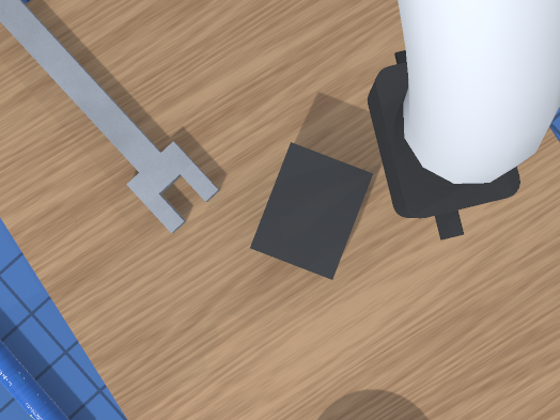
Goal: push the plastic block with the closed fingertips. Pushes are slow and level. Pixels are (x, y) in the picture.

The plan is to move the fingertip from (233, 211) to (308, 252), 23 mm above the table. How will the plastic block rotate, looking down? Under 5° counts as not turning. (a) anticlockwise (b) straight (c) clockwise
a
